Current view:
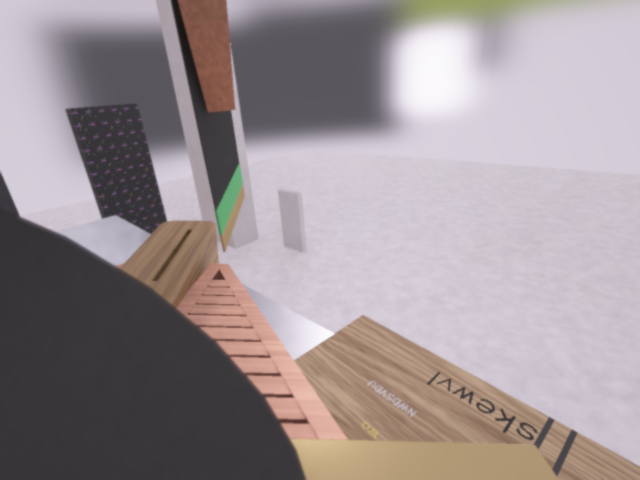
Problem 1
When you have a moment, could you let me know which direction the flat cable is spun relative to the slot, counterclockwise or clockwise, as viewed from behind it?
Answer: Clockwise
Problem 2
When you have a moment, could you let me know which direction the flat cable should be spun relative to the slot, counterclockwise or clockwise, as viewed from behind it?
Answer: Counterclockwise
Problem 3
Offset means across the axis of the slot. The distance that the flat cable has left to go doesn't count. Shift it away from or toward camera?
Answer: Away
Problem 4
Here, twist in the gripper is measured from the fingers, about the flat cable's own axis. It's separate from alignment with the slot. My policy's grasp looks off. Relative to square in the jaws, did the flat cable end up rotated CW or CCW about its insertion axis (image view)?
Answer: CW
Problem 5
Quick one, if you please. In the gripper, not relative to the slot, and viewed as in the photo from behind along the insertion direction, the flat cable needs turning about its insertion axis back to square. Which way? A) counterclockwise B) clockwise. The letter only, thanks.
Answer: A
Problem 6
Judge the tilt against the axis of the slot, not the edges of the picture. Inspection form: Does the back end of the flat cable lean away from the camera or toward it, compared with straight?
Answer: The back end leans 6° toward the camera.
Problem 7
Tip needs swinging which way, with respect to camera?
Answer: Toward the camera.
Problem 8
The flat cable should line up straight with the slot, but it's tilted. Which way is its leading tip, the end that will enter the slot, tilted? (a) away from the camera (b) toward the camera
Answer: a
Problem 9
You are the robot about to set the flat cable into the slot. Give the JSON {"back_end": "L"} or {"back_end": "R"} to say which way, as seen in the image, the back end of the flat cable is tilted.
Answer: {"back_end": "L"}
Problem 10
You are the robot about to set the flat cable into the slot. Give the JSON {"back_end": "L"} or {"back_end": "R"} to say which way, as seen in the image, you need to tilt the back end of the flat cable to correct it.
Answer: {"back_end": "R"}
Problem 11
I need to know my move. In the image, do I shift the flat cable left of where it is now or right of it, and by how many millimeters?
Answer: Left of it, 16 mm
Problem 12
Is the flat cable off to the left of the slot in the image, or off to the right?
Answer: It's off to the right.
